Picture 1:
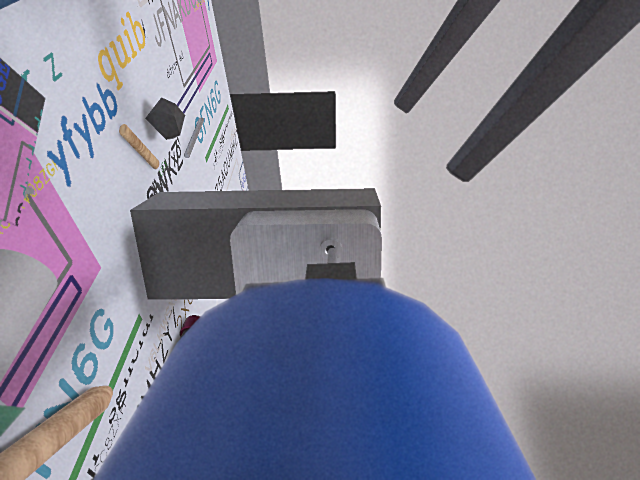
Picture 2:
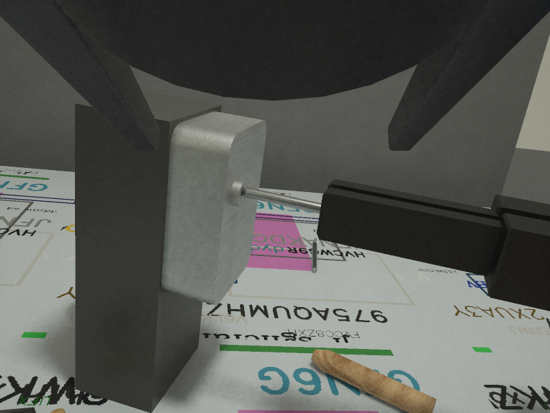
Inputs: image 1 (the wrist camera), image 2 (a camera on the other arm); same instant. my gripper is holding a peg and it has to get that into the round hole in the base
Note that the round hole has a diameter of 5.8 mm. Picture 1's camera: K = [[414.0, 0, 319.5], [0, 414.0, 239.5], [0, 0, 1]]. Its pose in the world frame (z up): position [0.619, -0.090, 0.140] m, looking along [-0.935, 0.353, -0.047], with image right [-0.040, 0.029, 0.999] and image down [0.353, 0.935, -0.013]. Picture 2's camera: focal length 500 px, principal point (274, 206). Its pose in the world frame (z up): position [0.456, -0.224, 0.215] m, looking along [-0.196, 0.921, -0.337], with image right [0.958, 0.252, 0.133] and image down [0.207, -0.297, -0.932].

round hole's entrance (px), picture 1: (330, 250)
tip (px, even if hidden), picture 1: (332, 251)
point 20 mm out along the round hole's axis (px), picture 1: (330, 263)
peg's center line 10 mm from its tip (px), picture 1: (332, 258)
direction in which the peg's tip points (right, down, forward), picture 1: [0.05, -0.37, 0.93]
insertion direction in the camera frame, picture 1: [0.04, -0.35, 0.93]
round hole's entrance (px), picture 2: (242, 193)
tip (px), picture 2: (245, 192)
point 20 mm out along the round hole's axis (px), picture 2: (281, 202)
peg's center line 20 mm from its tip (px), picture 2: (284, 200)
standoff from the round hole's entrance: 1.3 mm
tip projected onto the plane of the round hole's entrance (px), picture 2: (243, 191)
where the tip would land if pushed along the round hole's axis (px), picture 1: (332, 250)
